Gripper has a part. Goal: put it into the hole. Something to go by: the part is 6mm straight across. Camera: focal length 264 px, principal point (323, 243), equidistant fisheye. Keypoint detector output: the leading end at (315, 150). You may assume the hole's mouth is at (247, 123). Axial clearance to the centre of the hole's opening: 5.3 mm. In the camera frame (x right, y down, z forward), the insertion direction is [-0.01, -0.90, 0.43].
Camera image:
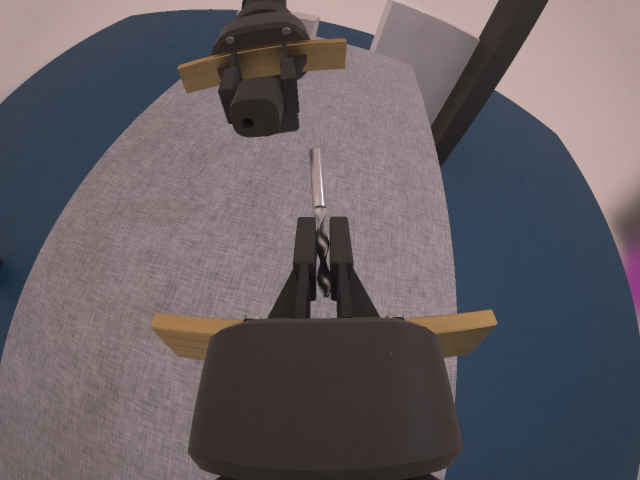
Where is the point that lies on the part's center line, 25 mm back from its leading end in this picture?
(318, 197)
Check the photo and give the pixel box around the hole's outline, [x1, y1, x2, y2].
[240, 118, 253, 128]
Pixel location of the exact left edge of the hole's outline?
(240, 122)
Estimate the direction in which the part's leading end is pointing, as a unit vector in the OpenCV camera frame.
[-0.07, -0.97, 0.25]
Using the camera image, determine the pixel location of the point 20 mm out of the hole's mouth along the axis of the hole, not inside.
(238, 153)
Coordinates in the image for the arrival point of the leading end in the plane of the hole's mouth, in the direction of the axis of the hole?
(315, 143)
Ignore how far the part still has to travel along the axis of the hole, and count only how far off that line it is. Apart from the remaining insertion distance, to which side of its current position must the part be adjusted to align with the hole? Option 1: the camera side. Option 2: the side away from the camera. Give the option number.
1
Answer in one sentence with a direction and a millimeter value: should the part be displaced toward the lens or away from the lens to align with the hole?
It should be displaced 7 mm toward the lens.
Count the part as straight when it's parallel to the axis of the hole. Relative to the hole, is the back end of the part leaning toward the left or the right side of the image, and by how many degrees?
Toward the right side, 6 degrees
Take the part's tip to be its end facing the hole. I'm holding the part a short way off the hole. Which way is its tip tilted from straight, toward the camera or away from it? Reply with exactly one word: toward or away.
toward
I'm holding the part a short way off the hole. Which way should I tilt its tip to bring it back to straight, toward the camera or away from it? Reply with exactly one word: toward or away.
away
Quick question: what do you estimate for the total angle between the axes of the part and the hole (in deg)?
12
